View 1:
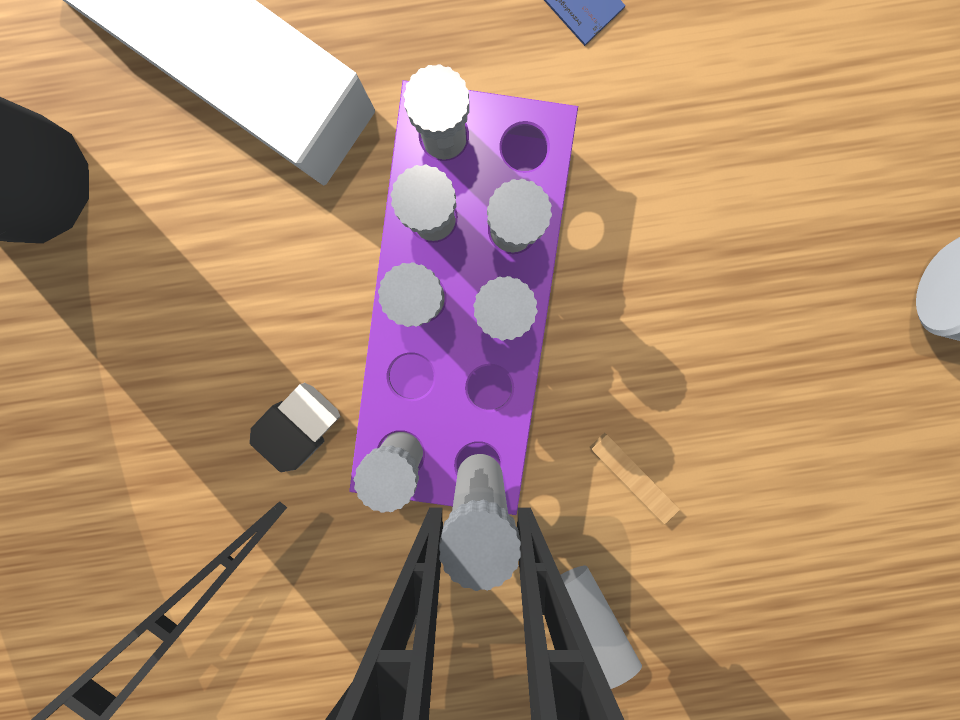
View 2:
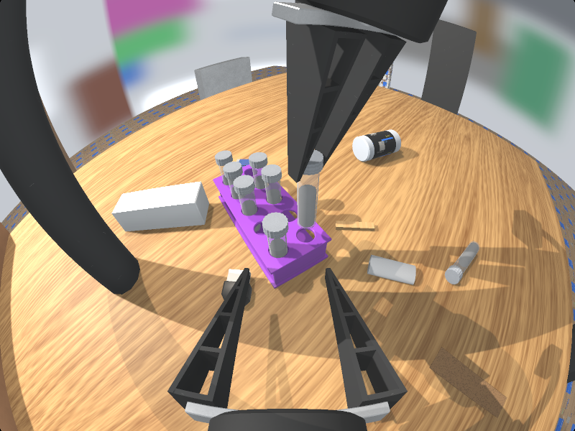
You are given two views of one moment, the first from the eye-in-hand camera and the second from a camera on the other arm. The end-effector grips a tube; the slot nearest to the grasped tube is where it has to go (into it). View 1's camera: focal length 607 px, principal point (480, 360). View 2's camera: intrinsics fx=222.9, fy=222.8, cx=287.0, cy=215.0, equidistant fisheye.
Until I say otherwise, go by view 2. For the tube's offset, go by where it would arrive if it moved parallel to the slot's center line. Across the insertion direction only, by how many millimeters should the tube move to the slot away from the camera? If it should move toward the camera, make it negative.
-1 mm

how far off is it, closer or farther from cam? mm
farther, 1 mm
